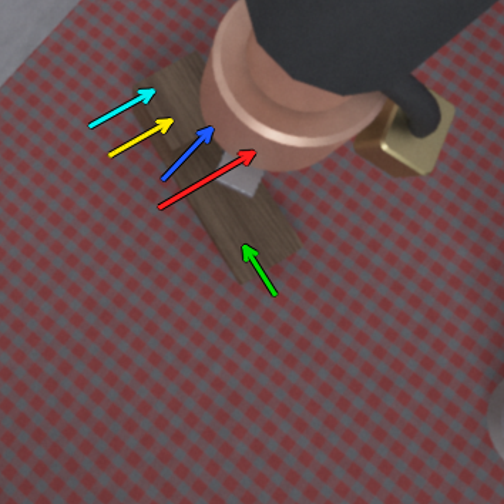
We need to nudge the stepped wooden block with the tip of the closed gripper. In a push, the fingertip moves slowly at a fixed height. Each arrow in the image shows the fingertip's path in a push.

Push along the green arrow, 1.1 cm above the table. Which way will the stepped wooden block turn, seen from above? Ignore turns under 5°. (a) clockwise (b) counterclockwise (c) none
c
